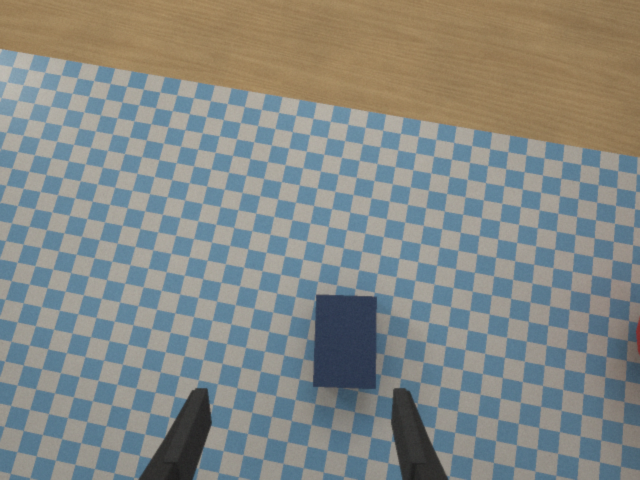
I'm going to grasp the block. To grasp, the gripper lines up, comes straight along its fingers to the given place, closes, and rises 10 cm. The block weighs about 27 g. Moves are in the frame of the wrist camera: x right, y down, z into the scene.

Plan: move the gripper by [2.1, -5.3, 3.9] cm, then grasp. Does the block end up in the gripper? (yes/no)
no

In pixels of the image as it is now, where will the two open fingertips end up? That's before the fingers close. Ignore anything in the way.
[273, 269] and [420, 268]

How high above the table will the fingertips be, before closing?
2.5 cm

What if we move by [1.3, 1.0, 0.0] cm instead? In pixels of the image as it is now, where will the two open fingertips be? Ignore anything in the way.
[242, 430] and [424, 430]

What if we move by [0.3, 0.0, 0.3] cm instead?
[219, 403] and [398, 403]

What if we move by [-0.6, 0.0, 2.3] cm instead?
[210, 385] and [369, 385]

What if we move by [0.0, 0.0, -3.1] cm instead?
[185, 443] and [408, 444]
